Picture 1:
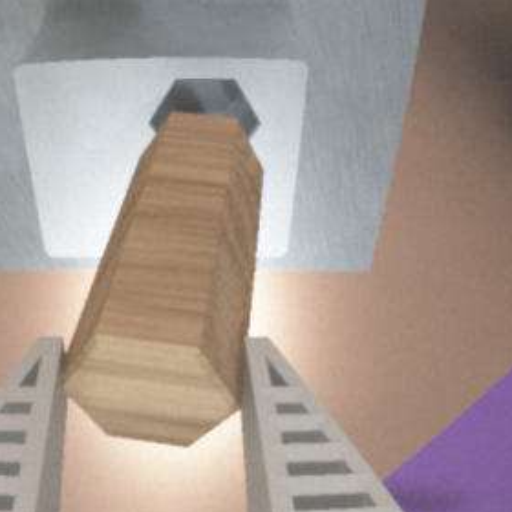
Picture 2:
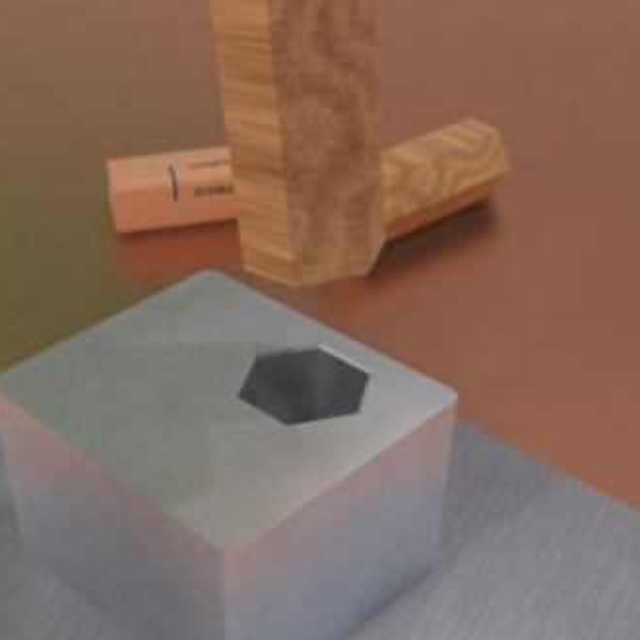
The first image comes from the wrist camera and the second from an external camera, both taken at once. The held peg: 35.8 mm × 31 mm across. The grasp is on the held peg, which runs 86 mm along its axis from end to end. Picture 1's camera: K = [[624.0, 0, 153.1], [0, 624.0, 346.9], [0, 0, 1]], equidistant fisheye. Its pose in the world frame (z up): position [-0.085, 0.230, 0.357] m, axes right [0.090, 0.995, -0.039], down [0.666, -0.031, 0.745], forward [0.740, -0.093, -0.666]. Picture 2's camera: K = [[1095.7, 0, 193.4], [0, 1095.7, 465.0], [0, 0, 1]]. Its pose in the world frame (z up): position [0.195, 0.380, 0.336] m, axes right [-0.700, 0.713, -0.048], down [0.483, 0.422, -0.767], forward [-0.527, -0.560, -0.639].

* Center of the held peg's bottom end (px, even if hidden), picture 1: [202, 160]
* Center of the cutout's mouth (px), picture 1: [205, 123]
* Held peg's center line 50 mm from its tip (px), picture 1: [175, 274]
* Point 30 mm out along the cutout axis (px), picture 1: [207, 169]
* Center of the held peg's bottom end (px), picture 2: [315, 258]
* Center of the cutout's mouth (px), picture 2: [304, 382]
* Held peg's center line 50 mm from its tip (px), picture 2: [297, 48]
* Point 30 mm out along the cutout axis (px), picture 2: [306, 282]
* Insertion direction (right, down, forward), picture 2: [0.05, 0.77, 0.64]
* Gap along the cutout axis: 33.6 mm
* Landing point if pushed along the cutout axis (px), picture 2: [312, 371]
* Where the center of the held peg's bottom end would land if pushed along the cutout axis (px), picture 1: [199, 109]
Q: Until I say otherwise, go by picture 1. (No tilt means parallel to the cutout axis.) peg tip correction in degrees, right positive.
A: -8
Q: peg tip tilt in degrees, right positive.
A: 8
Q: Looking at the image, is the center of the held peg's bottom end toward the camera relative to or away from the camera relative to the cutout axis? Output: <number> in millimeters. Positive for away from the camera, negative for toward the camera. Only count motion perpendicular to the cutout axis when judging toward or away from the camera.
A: -5.3
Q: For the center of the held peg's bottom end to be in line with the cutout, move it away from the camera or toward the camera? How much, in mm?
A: Away, 5.3 mm
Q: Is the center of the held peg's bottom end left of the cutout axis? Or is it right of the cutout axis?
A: Left
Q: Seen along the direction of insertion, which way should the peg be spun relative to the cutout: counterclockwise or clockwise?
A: It should be spun counterclockwise.
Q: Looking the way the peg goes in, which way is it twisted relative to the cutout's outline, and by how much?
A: Clockwise, 2°
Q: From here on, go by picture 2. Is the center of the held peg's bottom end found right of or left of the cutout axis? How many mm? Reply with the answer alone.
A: Right, 2.2 mm
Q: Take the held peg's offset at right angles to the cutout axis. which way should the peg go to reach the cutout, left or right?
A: left
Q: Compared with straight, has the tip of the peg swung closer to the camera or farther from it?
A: closer
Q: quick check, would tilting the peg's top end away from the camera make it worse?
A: yes
